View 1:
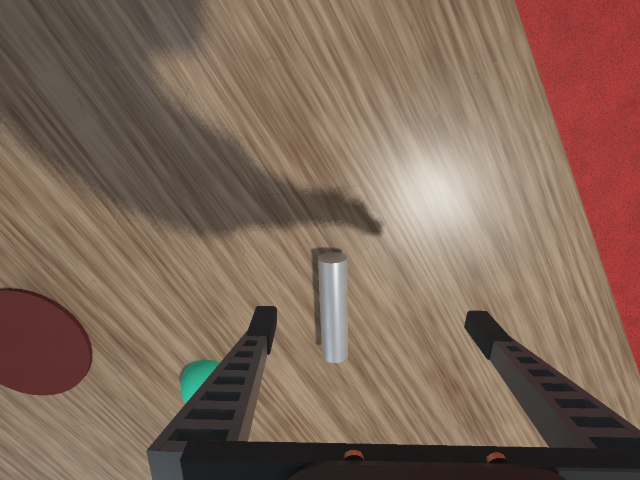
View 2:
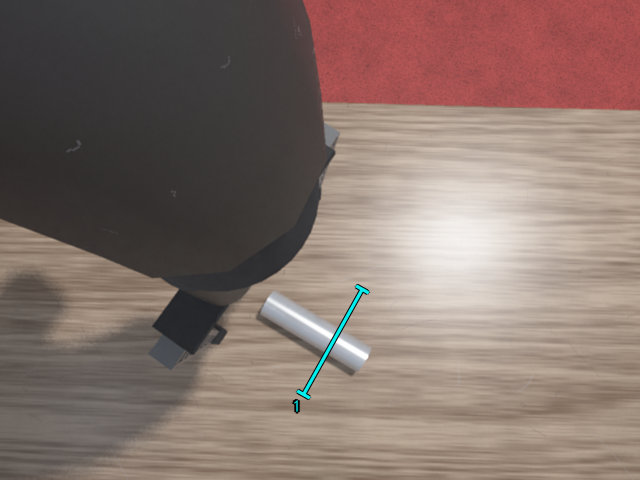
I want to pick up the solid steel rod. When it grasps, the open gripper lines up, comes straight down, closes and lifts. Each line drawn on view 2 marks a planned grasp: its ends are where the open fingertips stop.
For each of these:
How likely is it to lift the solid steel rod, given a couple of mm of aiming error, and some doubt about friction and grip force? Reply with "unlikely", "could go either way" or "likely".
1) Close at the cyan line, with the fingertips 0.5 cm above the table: likely
